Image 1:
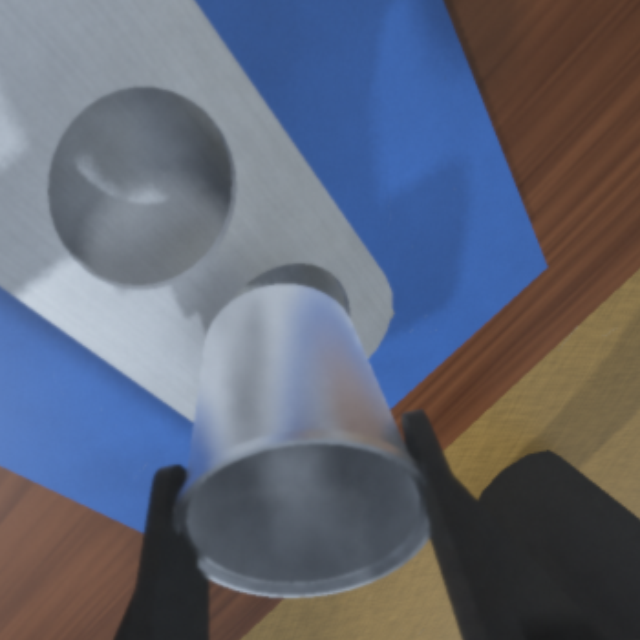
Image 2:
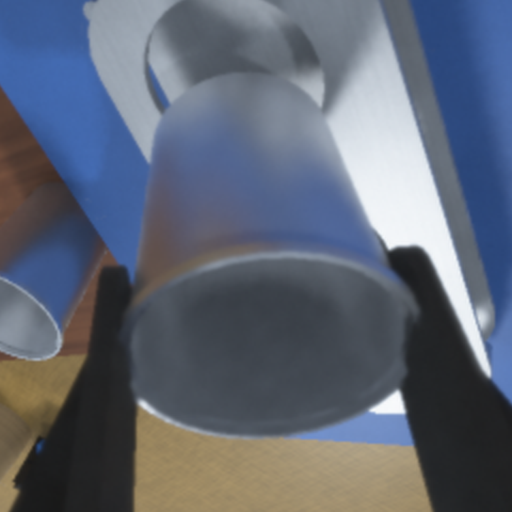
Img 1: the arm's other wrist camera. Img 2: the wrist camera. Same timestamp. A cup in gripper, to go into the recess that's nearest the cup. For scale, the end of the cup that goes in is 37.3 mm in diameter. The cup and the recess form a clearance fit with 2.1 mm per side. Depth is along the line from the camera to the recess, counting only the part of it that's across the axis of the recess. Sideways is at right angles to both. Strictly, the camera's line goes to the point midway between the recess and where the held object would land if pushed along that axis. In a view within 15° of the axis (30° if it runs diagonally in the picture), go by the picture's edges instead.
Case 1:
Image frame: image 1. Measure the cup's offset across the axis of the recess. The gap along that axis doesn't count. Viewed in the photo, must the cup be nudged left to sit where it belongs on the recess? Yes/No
No
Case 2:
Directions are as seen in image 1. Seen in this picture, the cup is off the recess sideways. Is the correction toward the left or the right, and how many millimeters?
Toward the right, 3 mm
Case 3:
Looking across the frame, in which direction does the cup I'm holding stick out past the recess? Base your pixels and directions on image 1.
To the left.
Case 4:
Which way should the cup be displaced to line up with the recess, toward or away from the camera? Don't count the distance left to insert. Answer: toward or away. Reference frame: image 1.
away
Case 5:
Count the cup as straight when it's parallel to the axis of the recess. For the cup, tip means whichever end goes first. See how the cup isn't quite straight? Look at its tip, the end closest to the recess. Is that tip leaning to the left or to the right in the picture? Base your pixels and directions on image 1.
Right
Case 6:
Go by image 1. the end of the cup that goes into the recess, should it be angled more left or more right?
left
